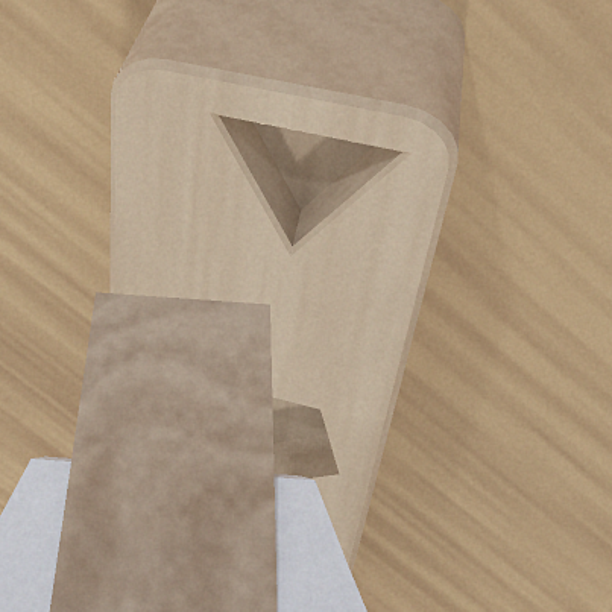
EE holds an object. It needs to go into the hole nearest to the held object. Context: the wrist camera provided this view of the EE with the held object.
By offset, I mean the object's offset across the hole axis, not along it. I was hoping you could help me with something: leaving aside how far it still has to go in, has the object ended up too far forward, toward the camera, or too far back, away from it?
back
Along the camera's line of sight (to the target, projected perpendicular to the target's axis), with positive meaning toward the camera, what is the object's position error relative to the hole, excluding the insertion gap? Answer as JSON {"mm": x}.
{"mm": -3}
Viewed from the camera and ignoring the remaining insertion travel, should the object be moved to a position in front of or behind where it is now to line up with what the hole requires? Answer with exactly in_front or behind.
in_front
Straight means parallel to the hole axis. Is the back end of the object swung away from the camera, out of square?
Yes
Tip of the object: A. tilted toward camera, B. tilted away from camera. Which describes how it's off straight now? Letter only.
A
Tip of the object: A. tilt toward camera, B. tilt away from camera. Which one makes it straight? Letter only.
B
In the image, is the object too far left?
Yes
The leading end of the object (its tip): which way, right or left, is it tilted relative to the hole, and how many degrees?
Left, 12°
